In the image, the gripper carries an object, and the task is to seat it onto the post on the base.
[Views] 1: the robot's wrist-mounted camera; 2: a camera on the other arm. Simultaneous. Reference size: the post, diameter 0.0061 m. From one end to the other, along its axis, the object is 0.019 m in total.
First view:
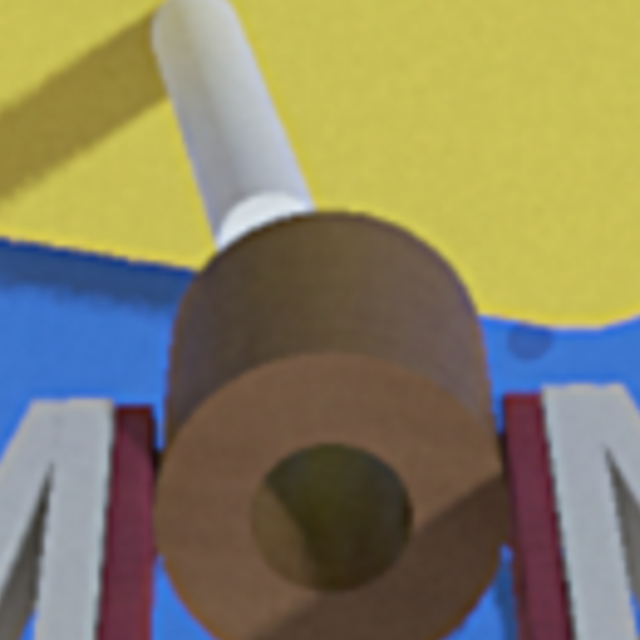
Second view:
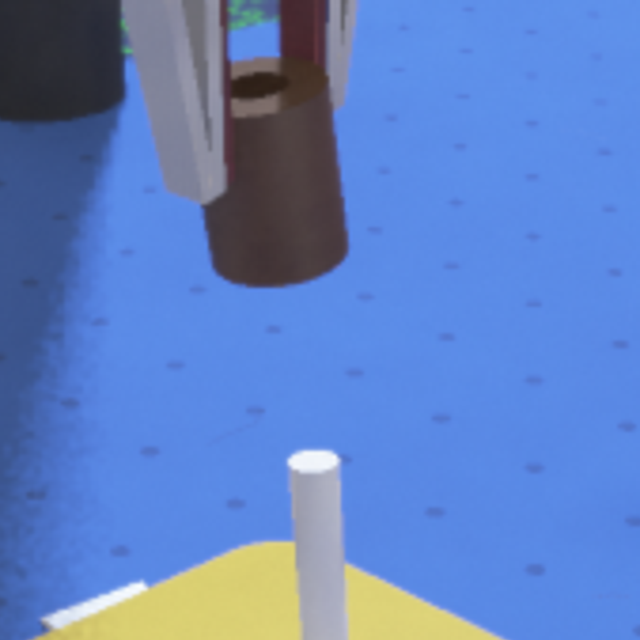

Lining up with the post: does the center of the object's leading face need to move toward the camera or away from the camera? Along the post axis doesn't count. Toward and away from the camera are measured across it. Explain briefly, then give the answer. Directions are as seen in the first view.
The first view: leading end at [326, 356], post at [271, 244]
The second view: leading end at [280, 256], post at [313, 460]
Let g be the gap along the axis, d the offset away from the first view's camera, and s the offset to the right in the first view
s ≈ 0.8 mm
In the first view it looks 6.2 mm out along the axis: 0.35 g + 0.94 d - 0.01 s = 6.2
In the second view it looks 22.9 mm out along the axis: 0.91 g - 0.14 d + 0.4 s = 22.9
Solving: g = 24.4 mm, d = -2.5 mm
=> Away
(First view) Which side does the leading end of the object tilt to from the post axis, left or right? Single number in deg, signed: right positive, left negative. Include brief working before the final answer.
Leading end at [326, 356]
10 mm back along its center line: [329, 435]
If it were straight, that would be at [355, 433]
The difference has a component of 25.4 px left
At about 21.17 px/mm, that's 25.4 / 21.17 = 1.2 mm
Its tail end leans asin(1.2 / 10) = 7° that way, so its leading end points right
=> 7
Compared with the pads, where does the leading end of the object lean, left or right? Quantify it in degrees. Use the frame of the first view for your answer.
0°
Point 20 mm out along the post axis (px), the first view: [317, 373]
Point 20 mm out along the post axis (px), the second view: [303, 299]
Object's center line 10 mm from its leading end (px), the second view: [268, 171]
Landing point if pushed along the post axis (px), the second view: [294, 456]
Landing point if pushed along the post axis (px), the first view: [268, 199]
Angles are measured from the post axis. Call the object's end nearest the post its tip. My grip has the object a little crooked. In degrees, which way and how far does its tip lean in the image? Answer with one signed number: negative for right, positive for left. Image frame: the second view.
-4°
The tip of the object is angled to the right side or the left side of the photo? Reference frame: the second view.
It is angled to the right side.
